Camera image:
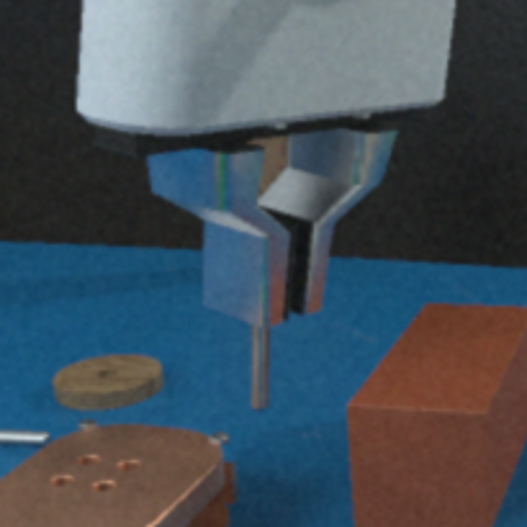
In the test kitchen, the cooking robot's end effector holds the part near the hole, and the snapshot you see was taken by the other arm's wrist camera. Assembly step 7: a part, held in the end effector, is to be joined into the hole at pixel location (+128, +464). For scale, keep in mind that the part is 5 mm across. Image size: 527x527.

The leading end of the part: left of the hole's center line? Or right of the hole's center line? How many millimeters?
35.9 mm right

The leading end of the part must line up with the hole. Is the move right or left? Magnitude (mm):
35.9 mm left

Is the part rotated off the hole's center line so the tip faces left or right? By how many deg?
5 deg left

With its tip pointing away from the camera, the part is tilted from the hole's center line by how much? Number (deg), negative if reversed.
-1

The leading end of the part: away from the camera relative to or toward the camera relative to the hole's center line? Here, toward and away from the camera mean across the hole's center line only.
Away

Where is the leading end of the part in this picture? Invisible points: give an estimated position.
(259, 407)

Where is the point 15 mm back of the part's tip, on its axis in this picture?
(260, 355)

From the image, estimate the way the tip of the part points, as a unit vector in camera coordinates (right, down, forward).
[-0.02, 0.95, 0.32]

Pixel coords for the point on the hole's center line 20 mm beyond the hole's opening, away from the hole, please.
(118, 391)

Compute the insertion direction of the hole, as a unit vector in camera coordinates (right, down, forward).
[0.06, 0.94, 0.35]

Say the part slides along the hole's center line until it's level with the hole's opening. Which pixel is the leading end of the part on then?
(260, 414)
